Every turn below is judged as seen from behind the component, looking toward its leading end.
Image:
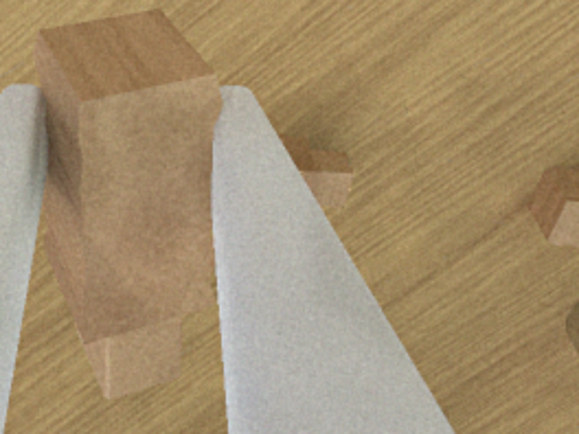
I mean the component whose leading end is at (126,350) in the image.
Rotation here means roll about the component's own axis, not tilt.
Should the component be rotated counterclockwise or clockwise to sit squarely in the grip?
Clockwise
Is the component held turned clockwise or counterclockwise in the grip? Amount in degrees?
22° counterclockwise
